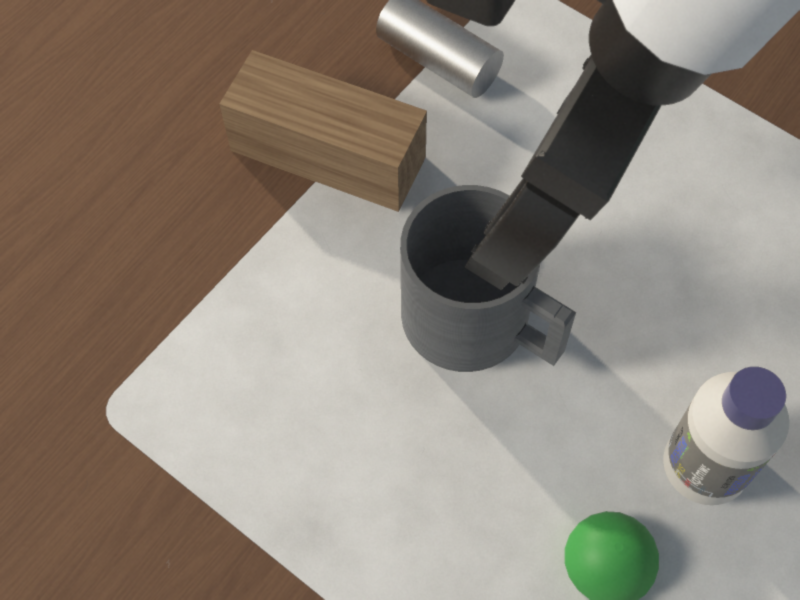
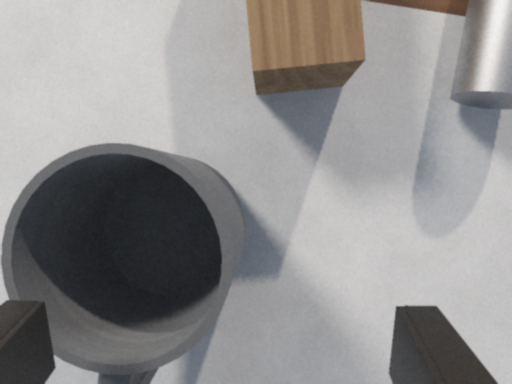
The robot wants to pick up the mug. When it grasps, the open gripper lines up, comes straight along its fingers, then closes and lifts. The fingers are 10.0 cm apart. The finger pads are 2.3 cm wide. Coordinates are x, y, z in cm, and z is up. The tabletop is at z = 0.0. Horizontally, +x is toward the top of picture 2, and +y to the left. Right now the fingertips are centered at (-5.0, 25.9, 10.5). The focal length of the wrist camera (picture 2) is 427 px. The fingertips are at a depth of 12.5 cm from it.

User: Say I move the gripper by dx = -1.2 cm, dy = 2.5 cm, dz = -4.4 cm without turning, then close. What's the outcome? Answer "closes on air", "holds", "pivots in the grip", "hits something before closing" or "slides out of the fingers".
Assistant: holds
